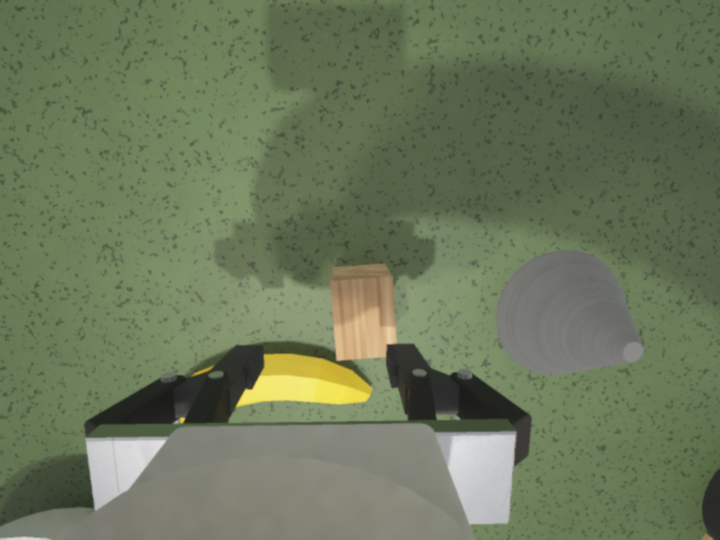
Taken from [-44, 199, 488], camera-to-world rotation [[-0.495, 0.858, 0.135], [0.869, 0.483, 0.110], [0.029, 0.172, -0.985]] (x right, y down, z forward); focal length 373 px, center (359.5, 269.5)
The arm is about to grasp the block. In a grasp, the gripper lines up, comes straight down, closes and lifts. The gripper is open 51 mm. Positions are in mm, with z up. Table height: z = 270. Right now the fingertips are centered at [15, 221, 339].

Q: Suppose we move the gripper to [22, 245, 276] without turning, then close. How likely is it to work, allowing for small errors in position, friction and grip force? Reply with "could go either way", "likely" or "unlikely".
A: could go either way
